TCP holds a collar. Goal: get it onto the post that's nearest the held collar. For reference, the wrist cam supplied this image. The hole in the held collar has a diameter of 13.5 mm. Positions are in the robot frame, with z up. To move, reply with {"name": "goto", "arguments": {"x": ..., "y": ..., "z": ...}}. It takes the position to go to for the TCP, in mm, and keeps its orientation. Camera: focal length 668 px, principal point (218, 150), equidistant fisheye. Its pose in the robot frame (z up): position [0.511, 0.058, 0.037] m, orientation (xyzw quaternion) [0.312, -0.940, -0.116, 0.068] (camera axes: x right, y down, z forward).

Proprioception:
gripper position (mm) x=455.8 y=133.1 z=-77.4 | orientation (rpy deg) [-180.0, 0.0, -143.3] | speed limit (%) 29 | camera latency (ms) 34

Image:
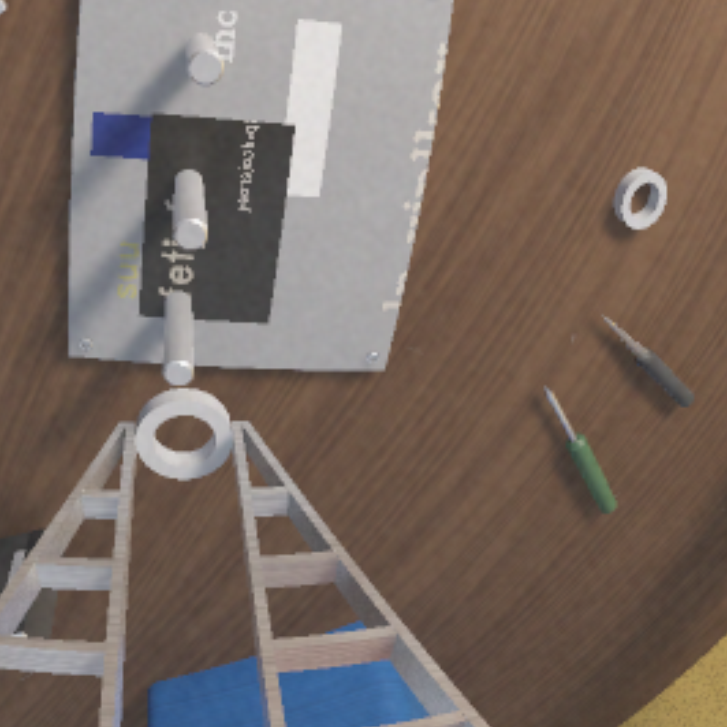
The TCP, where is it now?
x=455.8 y=133.1 z=-77.4
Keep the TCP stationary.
{"name": "goto", "arguments": {"x": 455.8, "y": 133.1, "z": -77.4}}
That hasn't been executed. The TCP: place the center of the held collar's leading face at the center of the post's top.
{"name": "goto", "arguments": {"x": 456.7, "y": 133.6, "z": -98.3}}
